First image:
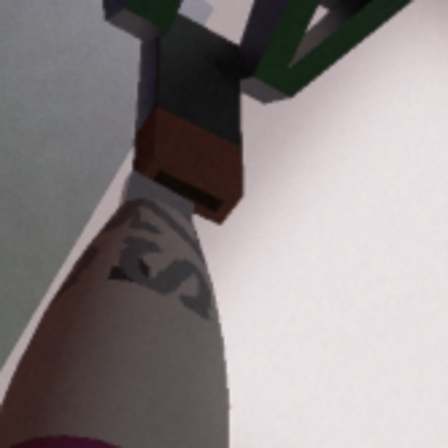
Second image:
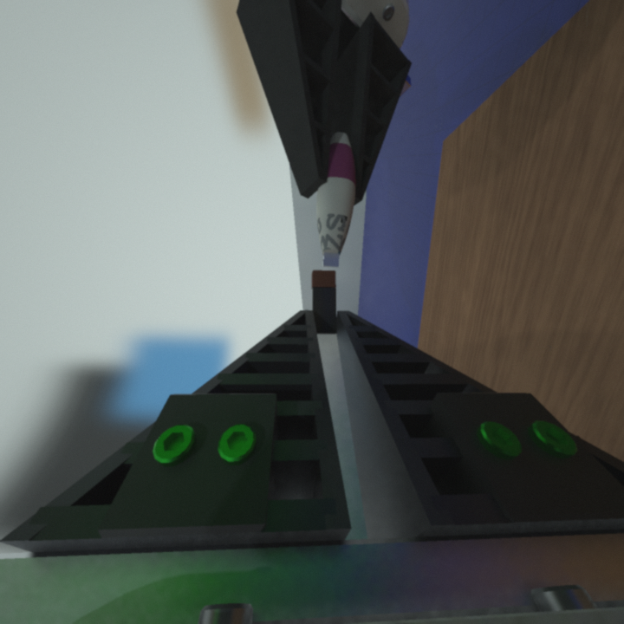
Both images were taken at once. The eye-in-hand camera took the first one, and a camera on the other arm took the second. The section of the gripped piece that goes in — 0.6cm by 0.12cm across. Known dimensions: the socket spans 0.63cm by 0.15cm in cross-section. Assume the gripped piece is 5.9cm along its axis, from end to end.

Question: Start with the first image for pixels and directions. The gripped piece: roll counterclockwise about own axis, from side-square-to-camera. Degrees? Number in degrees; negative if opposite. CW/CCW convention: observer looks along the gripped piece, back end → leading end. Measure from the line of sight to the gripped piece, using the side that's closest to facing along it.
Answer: -21.1
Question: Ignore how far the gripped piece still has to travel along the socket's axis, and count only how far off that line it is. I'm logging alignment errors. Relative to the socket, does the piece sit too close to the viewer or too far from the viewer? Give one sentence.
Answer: It sits too close to the viewer.
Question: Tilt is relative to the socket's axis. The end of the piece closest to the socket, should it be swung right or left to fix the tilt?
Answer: It should be swung left.
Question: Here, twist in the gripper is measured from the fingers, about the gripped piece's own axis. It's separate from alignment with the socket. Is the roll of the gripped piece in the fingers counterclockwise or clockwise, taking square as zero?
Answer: Clockwise
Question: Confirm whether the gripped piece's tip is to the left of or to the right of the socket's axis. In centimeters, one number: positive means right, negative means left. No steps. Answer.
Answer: -0.23
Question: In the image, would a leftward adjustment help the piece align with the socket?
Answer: No
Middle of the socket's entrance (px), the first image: [188, 191]
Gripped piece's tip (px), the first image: [160, 191]
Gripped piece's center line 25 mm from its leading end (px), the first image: [115, 420]
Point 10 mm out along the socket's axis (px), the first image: [186, 271]
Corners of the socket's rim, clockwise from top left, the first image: [159, 169], [225, 201], [215, 213], [150, 181]
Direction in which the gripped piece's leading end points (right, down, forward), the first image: [0.10, -0.72, 0.69]
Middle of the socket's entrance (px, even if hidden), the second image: [323, 271]
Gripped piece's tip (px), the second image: [330, 266]
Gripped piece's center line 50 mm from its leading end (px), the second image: [338, 156]
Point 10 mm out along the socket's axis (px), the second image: [323, 246]
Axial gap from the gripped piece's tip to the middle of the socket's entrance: 0.19 cm
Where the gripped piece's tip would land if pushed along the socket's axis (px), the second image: [330, 271]
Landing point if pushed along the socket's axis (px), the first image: [160, 176]
